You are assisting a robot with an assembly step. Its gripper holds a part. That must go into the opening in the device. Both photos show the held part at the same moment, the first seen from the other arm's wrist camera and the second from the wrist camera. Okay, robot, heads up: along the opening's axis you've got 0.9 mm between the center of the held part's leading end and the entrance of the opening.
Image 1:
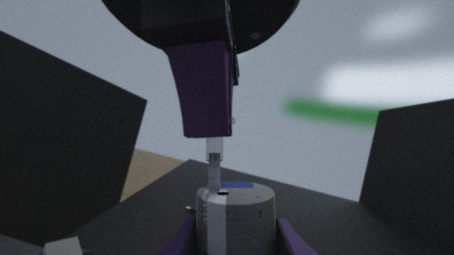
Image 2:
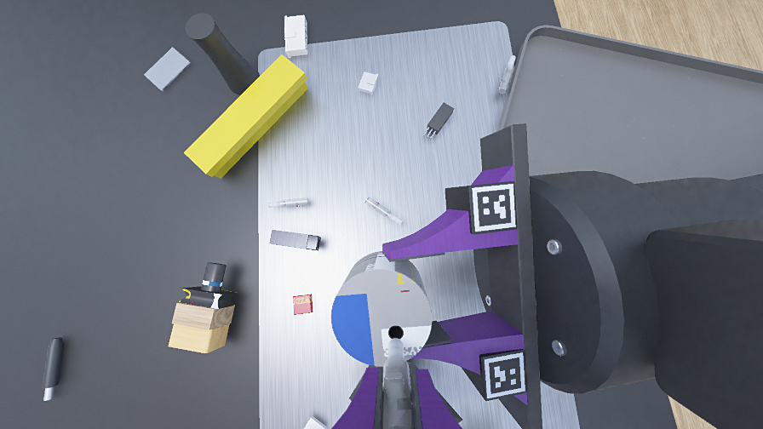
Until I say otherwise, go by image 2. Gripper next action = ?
Shift the part 3.6 mm towards the camera. Then push it straight in.
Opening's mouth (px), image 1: (222, 193)
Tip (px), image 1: (214, 191)
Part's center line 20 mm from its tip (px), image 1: (214, 141)
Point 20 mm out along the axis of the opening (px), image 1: (222, 143)
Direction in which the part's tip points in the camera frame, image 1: [-0.01, 1.00, -0.05]
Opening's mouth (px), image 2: (395, 332)
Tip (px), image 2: (395, 345)
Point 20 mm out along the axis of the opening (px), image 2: (396, 372)
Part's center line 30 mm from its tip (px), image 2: (397, 417)
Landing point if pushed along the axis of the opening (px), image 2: (395, 343)
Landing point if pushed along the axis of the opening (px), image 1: (214, 193)

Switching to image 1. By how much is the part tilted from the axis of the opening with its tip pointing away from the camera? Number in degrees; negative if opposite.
1
